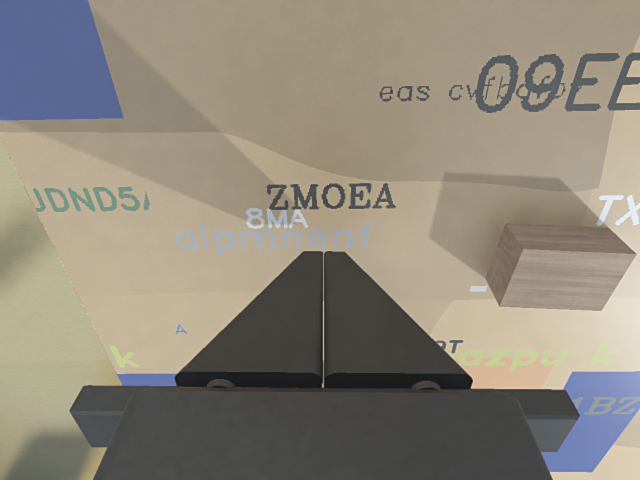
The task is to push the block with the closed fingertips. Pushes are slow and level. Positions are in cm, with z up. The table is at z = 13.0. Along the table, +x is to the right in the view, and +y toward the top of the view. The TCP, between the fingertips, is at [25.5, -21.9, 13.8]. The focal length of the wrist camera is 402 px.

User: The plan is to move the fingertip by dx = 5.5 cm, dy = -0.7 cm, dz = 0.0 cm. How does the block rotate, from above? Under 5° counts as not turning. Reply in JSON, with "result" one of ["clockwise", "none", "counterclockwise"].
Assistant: {"result": "counterclockwise"}

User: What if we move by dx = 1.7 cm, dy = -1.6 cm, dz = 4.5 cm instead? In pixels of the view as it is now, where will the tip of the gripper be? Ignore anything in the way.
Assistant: [401, 446]

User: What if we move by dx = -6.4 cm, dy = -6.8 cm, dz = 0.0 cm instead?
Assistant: [157, 400]

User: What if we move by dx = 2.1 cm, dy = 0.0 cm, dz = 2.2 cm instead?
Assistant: [413, 318]
